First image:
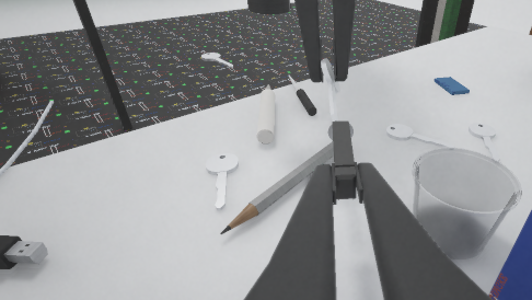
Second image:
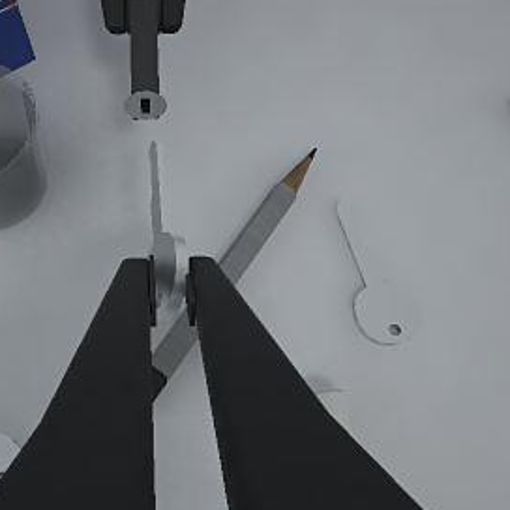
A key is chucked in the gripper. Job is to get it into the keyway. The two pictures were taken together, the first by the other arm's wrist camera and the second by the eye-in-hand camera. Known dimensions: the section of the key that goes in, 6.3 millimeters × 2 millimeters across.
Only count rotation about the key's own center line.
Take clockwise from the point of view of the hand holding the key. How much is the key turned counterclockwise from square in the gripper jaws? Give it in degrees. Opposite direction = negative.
-23
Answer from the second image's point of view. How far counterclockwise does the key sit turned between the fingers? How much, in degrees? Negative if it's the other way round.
-23
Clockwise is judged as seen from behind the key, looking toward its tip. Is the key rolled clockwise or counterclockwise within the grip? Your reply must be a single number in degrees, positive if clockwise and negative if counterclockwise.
23
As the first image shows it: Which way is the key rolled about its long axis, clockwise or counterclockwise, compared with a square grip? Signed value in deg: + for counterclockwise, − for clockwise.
23
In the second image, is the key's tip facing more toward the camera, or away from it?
Away
